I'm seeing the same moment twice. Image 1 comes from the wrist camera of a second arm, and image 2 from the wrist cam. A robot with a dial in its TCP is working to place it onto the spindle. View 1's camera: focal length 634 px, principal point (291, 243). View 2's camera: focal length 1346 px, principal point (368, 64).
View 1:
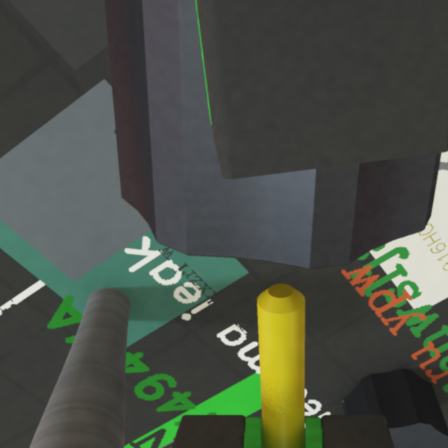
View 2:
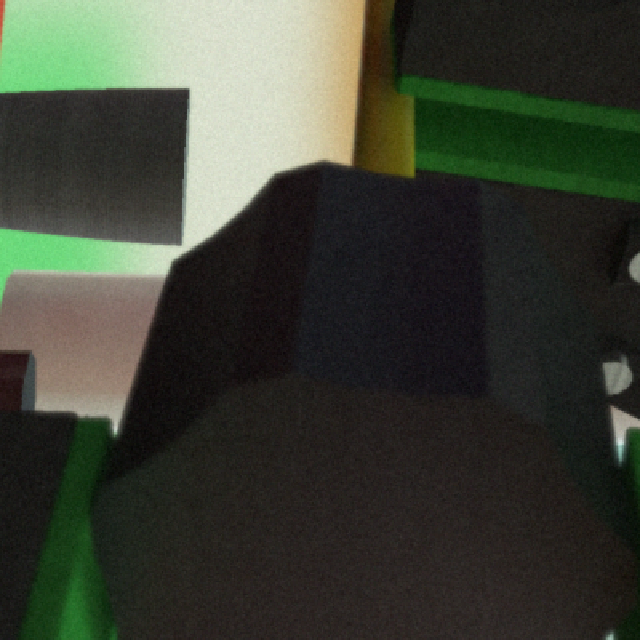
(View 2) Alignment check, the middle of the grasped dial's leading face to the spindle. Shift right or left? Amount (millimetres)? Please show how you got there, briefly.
Leading end at (374, 345), spindle at (379, 243)
Gap along the axis ≈ 12.6 mm
Pushed straight on, it lands at (379, 244)
Its miss has a component of 0.1 px right
Scale that way ≈ 11.9 px/mm
Offset = 0.1 / 11.9 = 0.0 mm
=> 0.0 mm
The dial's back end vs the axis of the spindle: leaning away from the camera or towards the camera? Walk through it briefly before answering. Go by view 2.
Leading end at (374, 345)
20 mm back along its center line: (361, 544)
If it were straight, that would be at (365, 558)
The difference has a component of 12.4 px towards the camera
At about 11.07 px/mm, that's 12.4 / 11.07 = 1.1 mm
Its back end leans asin(1.1 / 20) = 3° that way, so its leading end points away from the camera
=> towards
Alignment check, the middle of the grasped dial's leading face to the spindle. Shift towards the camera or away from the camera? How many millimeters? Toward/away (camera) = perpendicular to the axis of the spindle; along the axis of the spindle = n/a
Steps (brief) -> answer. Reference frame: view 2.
View 2: leading end at (374, 345), spindle at (379, 243)
View 1: leading end at (277, 195), spindle at (280, 290)
Let g be the gap along the axis, d the offset away from view 2's camera, and s the offset to the right in view 2
s ≈ 0.0 mm
In view 2 it looks 7.7 mm out along the axis: 0.6 g + 0.8 d = 7.7
In view 1 it looks 10.5 mm out along the axis: 0.84 g - 0.07 d - 0.54 s = 10.5
Solving: g = 12.5 mm, d = 0.2 mm
=> 0.2 mm towards
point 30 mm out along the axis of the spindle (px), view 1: (275, 31)
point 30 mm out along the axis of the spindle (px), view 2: (366, 524)
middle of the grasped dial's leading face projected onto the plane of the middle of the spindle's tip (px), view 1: (279, 290)
